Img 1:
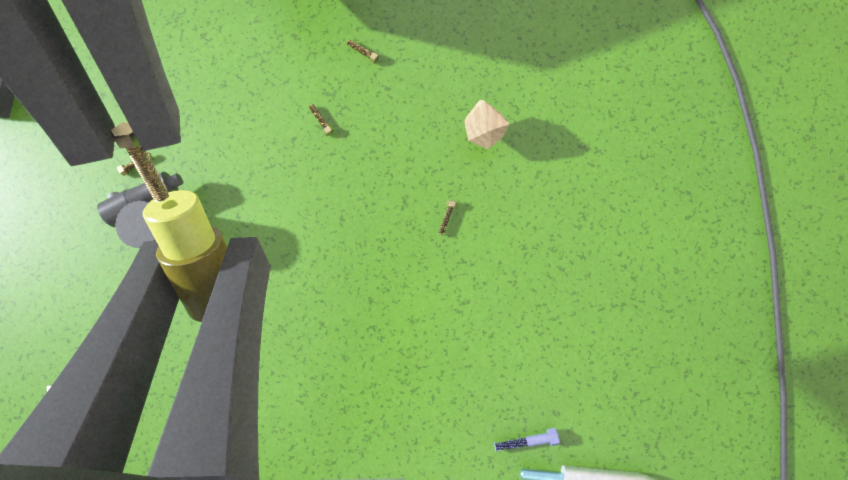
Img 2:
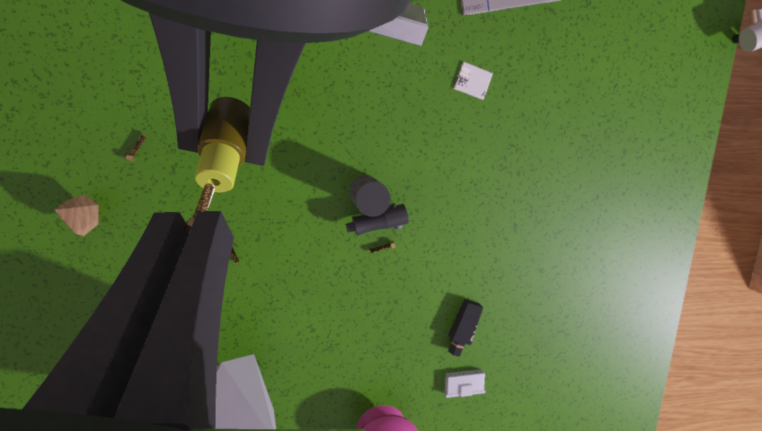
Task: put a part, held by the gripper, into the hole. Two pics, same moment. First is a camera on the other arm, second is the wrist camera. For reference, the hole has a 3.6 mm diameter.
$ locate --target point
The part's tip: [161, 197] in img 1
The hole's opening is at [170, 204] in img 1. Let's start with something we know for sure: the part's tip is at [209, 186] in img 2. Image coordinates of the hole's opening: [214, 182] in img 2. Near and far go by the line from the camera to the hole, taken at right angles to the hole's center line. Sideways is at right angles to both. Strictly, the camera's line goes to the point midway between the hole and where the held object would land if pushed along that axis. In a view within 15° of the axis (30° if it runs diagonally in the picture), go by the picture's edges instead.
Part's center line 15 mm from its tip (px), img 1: [127, 134]
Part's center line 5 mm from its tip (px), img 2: [205, 199]
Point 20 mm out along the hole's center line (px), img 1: [126, 114]
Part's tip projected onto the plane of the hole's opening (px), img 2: [212, 177]
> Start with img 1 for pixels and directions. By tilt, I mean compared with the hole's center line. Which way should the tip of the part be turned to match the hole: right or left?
Left
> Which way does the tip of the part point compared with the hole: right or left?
Right
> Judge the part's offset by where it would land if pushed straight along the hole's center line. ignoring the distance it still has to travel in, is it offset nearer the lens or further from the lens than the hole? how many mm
nearer the lens, 2.2 mm
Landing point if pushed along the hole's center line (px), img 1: [168, 210]
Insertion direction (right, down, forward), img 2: [0.00, -0.84, 0.54]
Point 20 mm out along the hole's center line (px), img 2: [199, 241]
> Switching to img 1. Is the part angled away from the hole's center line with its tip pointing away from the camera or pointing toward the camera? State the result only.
Away
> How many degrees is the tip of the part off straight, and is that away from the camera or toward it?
7°, away from the camera
